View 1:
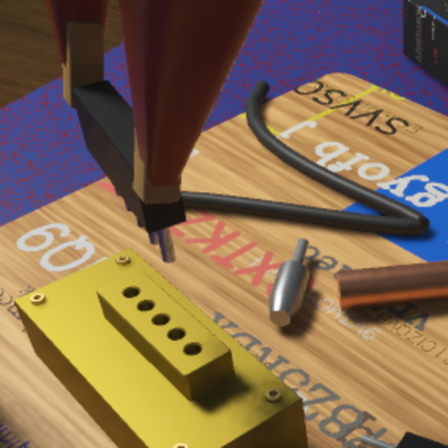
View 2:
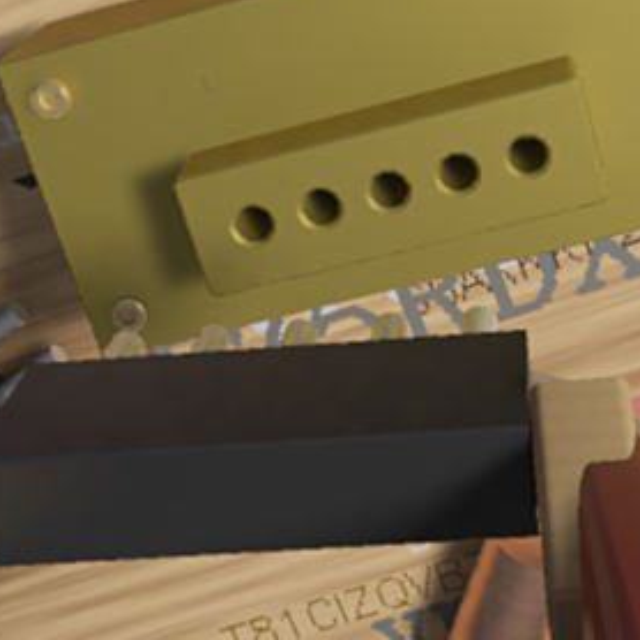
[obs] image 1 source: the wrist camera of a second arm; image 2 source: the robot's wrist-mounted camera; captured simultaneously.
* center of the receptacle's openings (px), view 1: (161, 319)
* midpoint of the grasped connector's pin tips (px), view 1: (144, 224)
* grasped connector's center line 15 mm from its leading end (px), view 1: (131, 170)
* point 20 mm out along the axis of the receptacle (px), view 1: (145, 261)
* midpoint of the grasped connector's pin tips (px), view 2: (301, 334)
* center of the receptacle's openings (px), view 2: (388, 191)
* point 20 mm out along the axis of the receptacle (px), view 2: (374, 260)
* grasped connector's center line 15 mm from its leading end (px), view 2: (275, 416)
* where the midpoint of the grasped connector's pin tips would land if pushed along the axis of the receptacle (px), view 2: (340, 201)
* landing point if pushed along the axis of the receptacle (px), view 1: (170, 329)

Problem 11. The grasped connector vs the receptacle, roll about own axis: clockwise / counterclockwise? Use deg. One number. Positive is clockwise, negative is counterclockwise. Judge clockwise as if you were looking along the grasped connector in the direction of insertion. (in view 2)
10

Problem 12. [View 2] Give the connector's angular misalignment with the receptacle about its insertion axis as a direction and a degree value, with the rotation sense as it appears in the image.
clockwise 10 deg

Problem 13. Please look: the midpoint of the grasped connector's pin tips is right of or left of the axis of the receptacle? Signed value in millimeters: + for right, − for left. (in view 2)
-5

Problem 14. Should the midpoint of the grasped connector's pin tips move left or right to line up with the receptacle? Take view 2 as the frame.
right

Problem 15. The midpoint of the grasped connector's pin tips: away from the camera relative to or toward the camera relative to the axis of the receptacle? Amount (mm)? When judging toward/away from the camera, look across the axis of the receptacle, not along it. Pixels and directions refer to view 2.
2 mm away

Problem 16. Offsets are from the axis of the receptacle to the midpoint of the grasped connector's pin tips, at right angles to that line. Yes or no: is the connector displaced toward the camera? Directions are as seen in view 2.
No

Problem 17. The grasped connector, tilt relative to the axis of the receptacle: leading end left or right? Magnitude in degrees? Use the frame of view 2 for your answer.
1 deg right

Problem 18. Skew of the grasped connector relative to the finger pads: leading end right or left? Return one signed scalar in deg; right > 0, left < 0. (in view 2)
1
